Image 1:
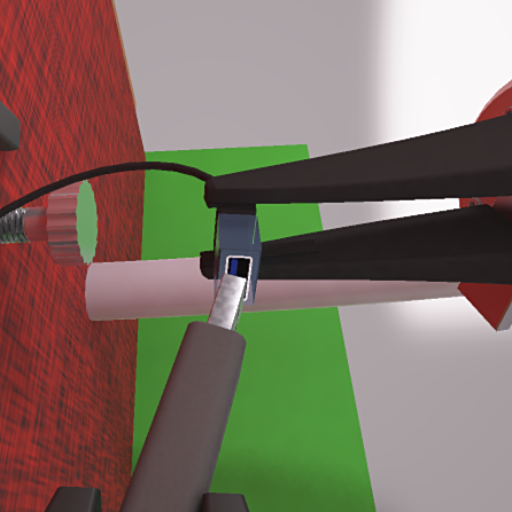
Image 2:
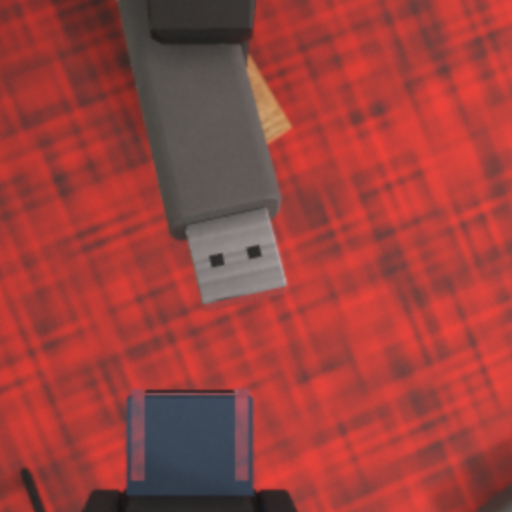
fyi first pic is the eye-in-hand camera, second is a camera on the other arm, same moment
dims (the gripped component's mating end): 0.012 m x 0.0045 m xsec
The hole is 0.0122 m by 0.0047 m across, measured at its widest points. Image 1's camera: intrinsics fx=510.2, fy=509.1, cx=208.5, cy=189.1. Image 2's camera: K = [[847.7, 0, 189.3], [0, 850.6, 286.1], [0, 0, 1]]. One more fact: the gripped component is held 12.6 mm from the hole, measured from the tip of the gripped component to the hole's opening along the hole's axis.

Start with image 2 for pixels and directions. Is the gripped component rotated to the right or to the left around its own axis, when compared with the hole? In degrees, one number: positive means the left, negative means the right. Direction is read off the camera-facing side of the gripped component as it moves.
1
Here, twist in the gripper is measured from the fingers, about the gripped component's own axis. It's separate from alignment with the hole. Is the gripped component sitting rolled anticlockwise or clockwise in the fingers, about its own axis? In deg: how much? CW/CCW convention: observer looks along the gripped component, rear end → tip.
anticlockwise, 2°
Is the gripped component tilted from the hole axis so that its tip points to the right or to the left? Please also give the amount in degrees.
right, 13°
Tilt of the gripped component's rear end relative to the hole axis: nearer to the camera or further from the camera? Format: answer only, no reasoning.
further
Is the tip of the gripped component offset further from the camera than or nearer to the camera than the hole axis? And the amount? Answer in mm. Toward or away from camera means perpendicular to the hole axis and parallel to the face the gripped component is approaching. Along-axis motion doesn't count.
further, 2.3 mm
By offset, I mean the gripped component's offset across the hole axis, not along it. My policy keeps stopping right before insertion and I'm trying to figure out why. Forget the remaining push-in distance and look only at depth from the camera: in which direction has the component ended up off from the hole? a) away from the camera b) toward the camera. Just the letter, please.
a
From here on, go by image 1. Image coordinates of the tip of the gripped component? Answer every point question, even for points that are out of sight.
(232, 293)
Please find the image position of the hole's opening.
(237, 278)
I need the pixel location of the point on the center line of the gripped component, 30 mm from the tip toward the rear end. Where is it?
(182, 452)
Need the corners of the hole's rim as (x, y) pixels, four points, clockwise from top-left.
(228, 257), (250, 258), (245, 299), (224, 298)
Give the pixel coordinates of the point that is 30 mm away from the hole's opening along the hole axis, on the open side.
(245, 397)
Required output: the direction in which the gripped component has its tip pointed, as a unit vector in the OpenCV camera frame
[0.29, -0.67, 0.69]
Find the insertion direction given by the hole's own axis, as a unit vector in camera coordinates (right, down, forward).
[0.00, -0.54, 0.84]
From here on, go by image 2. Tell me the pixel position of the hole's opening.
(189, 391)
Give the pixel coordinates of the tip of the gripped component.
(244, 299)
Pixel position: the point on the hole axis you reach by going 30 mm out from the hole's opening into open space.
(189, 172)
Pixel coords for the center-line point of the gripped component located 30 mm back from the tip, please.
(198, 110)
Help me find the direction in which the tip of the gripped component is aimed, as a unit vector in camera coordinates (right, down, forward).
[0.21, 0.93, -0.28]
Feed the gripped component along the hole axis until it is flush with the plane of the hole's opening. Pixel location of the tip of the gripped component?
(244, 390)
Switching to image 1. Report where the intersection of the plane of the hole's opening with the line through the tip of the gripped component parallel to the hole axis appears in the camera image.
(230, 251)
